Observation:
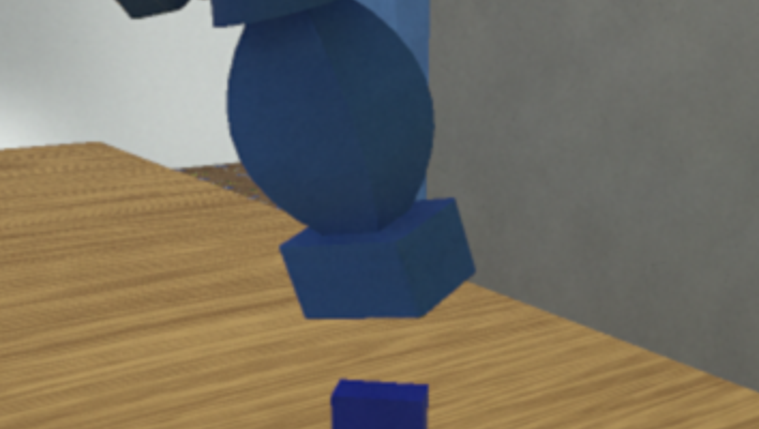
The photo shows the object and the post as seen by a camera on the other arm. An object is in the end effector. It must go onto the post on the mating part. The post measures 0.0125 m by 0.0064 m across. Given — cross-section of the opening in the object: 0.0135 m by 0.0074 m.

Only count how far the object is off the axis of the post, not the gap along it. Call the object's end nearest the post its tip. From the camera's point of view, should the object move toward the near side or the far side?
Toward the near side.
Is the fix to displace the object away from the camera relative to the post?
No
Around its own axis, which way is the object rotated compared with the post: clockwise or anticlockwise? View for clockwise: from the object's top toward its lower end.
Clockwise
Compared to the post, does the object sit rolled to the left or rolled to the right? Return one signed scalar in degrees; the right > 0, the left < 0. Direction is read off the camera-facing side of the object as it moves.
-27
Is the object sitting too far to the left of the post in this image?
No
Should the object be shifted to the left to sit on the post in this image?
Yes
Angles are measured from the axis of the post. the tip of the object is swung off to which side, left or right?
right
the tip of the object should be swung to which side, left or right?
left
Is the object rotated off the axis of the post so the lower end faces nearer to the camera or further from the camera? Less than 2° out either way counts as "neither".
Further
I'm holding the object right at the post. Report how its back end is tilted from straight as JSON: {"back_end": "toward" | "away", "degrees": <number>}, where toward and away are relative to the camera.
{"back_end": "toward", "degrees": 3}
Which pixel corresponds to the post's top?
[380, 389]
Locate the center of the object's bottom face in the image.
[390, 295]
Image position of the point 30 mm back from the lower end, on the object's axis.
[319, 80]
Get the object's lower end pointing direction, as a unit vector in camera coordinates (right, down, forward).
[0.24, 0.86, 0.44]
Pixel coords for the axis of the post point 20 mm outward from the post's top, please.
[380, 247]
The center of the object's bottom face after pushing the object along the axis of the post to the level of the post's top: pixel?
[390, 377]
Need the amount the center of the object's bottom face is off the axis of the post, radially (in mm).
5.1 mm
